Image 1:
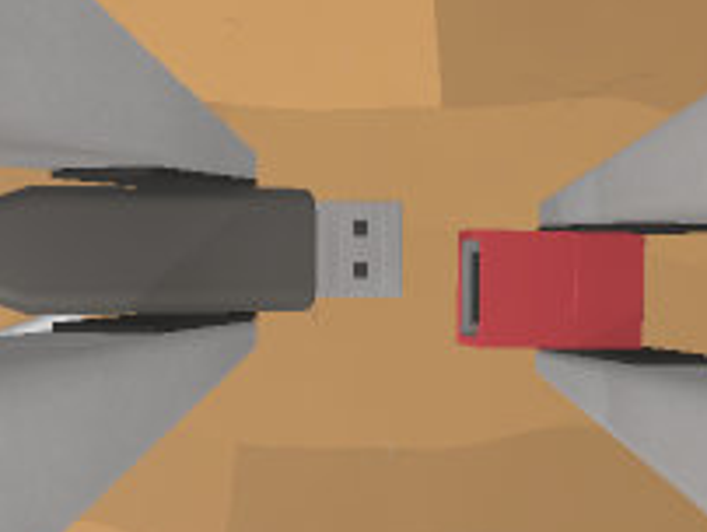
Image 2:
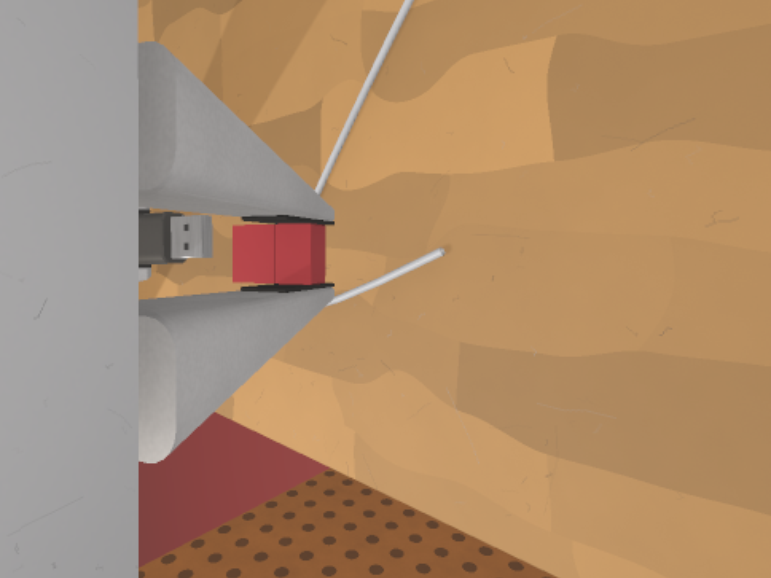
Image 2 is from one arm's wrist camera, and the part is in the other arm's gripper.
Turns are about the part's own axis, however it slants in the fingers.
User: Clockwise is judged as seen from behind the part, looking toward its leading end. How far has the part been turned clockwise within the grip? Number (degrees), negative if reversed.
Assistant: 0
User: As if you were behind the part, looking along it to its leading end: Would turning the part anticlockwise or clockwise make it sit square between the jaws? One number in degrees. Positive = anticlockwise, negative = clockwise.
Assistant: 0
